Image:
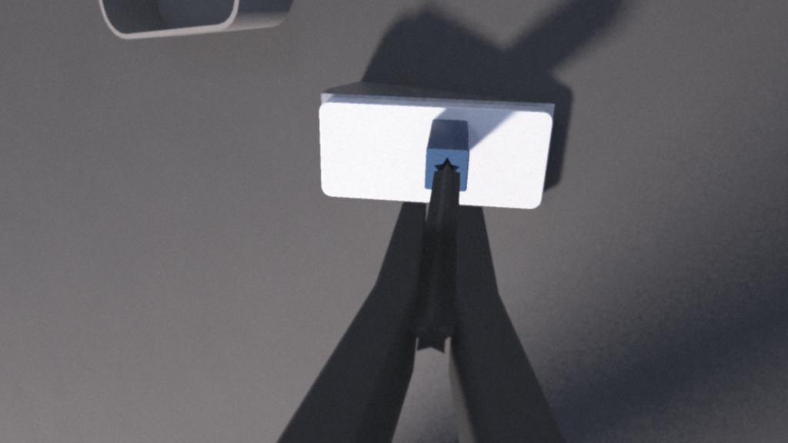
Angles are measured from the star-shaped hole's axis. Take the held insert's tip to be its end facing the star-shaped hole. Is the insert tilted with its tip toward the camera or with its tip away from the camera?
It's tilted 2° with its tip toward the camera.

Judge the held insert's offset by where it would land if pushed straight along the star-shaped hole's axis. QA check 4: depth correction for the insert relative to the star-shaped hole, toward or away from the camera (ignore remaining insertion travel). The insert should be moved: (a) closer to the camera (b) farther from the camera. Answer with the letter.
b

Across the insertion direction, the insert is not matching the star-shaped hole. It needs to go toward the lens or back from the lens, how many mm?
Back from the lens, 8.0 mm.

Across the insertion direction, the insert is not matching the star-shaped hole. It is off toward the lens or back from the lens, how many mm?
Toward the lens, 8.0 mm.
